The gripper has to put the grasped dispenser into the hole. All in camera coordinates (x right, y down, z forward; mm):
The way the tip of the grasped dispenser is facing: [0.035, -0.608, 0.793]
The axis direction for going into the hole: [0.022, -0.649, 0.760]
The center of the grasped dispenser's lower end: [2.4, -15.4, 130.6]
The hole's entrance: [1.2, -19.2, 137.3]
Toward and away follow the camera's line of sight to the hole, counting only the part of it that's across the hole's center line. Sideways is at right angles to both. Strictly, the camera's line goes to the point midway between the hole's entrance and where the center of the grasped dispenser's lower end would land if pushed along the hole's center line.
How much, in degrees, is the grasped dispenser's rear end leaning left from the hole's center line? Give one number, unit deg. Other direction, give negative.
0.8
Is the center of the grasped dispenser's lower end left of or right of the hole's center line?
Right
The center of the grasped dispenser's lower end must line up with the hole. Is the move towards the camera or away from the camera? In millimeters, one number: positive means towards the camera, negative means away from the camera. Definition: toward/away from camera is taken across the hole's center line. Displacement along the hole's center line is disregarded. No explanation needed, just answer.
-1.4
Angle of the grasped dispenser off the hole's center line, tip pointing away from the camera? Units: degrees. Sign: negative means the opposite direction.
3.0
